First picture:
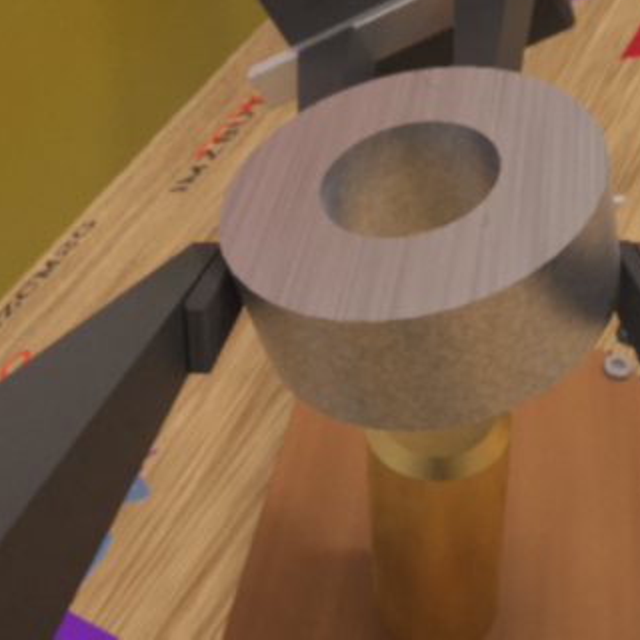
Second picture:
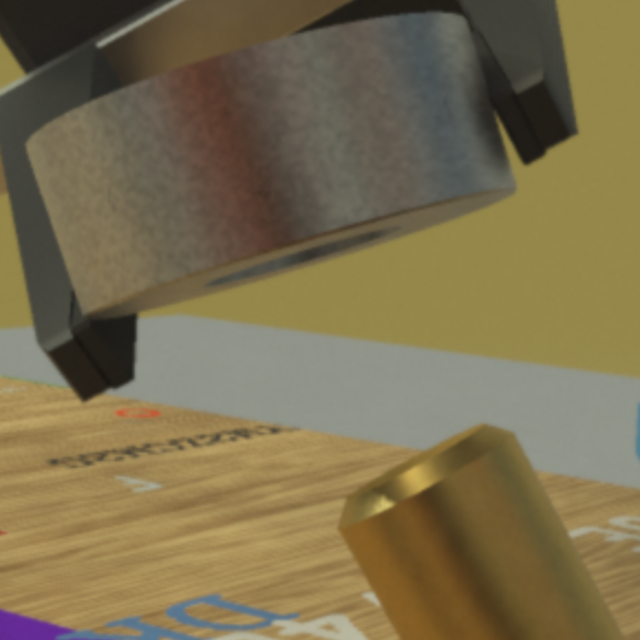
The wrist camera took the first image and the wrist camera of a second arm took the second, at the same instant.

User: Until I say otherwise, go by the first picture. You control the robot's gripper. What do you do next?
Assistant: Tilt the held ring's tail end 11° right, pivoting on its leading end. Then slide it straight on.

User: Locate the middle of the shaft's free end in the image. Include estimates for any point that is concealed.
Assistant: (438, 408)

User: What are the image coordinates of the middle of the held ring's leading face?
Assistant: (438, 284)

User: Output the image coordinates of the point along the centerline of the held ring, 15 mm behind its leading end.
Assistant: (410, 181)

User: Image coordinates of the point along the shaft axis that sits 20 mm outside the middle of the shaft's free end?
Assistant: (439, 292)

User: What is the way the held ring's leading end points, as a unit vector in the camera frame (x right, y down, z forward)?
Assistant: [0.20, 0.79, 0.59]

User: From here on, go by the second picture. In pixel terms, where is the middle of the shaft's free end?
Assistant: (415, 461)

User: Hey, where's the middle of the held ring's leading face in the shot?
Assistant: (304, 256)

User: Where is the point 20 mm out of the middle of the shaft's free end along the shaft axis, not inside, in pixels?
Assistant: (310, 270)

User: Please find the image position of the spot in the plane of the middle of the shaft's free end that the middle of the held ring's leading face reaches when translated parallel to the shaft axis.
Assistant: (416, 460)

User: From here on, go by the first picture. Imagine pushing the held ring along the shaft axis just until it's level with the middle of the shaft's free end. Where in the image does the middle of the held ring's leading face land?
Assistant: (437, 409)
